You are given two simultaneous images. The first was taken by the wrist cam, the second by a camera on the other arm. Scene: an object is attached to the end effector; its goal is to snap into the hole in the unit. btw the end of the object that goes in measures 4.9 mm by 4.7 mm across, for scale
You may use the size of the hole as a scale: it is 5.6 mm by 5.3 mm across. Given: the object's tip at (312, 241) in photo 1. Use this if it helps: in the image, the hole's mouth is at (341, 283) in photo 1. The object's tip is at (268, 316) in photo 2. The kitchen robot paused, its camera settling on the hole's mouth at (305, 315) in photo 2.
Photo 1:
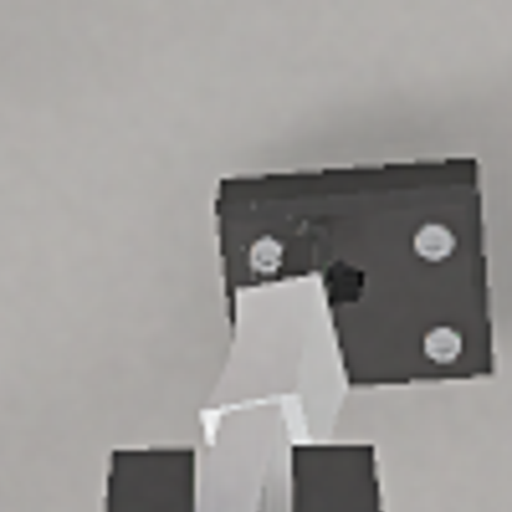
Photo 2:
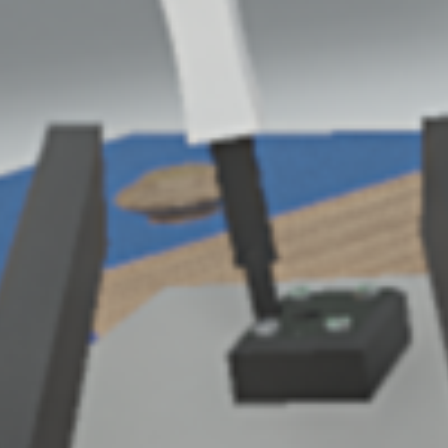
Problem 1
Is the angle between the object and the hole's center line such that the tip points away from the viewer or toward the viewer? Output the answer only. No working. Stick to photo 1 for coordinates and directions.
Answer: Away
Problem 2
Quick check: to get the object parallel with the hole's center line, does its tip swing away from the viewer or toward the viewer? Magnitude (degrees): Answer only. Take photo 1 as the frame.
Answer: Toward, 4°
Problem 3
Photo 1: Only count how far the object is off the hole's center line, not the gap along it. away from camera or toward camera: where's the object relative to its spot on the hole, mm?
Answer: toward camera, 5.1 mm
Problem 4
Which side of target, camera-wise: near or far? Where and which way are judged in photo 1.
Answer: Near.
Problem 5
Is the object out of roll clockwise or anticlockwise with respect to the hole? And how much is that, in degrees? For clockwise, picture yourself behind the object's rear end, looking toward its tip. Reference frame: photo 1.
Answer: Can't tell exactly from this view: probably between 17° clockwise and 13° anticlockwise. A closer look or another angle would help.
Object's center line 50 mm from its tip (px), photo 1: (278, 407)
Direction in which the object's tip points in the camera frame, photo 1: [0.06, -0.30, 0.95]
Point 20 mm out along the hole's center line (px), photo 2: (289, 199)
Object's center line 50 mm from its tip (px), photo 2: (206, 26)
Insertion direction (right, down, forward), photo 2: [0.14, 0.99, 0.08]
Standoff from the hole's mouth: 0.9 mm
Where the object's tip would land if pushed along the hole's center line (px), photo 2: (269, 321)
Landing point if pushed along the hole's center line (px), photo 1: (312, 238)
